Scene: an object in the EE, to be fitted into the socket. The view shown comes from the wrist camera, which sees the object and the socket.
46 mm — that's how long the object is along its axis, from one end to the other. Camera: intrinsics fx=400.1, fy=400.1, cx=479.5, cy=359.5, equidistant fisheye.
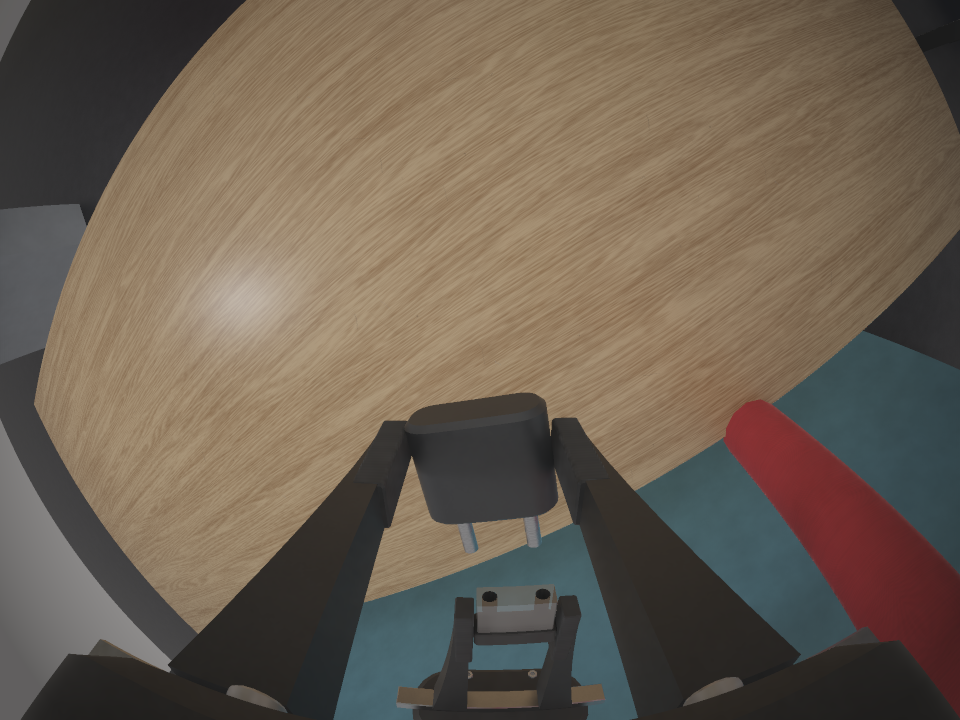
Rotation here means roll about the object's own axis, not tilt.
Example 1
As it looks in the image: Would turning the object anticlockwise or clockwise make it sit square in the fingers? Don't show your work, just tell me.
anticlockwise

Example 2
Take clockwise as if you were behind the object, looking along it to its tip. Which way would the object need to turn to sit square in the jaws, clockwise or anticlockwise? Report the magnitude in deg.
5.6 deg anticlockwise

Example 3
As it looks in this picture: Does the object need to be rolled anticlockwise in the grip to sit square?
yes

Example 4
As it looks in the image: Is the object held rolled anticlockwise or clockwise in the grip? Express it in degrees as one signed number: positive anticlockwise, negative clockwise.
-5.6
